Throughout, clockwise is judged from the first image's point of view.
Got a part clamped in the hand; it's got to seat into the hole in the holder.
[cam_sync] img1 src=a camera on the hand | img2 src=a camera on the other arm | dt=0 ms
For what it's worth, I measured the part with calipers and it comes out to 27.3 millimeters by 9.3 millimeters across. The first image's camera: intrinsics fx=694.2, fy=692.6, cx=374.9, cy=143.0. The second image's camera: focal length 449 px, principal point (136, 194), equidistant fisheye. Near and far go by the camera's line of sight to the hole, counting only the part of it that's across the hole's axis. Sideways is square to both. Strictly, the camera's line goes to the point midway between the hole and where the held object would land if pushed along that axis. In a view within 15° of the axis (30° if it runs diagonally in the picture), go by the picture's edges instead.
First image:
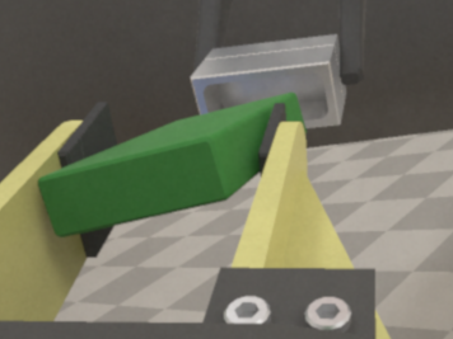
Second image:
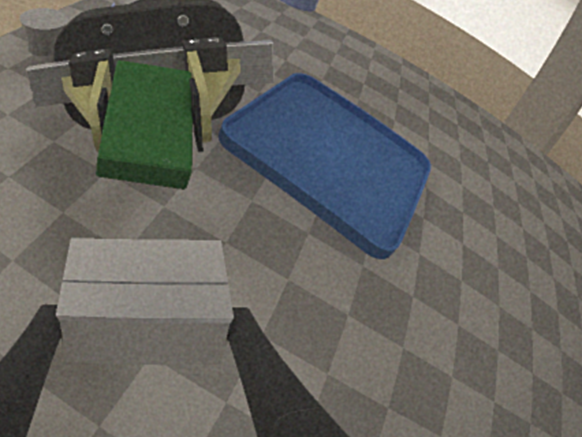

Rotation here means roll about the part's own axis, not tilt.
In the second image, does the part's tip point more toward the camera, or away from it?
toward
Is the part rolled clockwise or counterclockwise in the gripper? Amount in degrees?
15° counterclockwise
